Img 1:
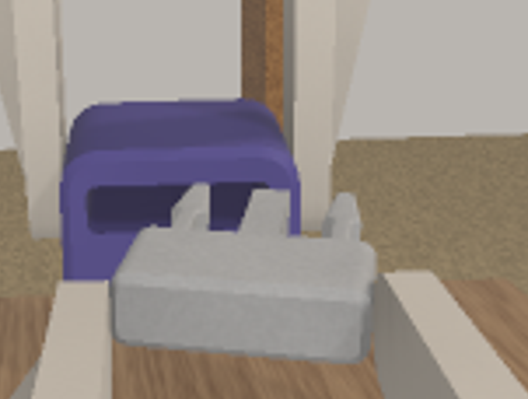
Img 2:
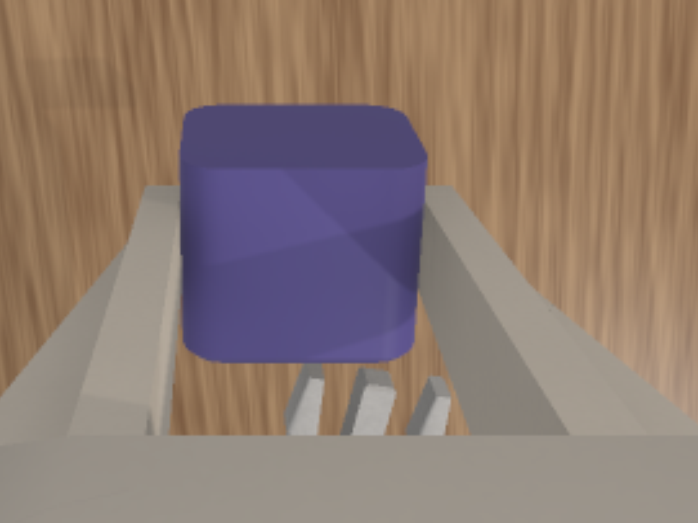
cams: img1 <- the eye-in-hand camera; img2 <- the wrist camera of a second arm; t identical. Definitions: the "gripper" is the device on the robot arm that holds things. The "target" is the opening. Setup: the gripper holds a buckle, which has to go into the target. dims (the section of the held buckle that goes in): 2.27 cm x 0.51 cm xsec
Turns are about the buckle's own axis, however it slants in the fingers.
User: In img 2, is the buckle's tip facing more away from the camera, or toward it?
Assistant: Toward
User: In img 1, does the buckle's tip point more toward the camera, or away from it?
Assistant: Away
